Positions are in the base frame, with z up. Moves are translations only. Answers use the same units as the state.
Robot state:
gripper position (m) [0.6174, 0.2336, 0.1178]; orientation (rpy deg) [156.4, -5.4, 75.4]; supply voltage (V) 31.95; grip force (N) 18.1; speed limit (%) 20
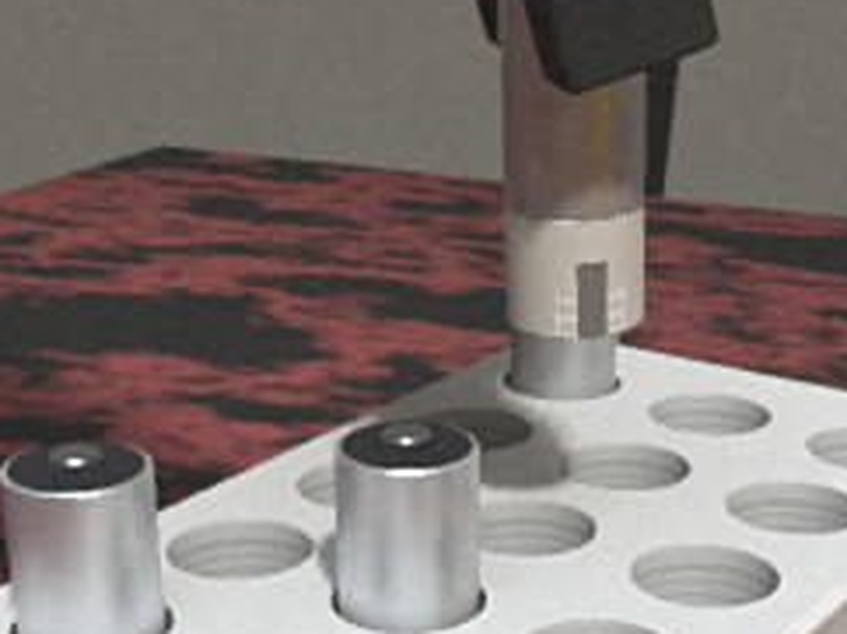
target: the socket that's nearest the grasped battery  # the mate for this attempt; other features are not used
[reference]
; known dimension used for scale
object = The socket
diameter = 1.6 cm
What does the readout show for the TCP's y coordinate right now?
0.2336
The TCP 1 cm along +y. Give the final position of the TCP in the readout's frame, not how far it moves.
[0.6174, 0.2436, 0.1178]
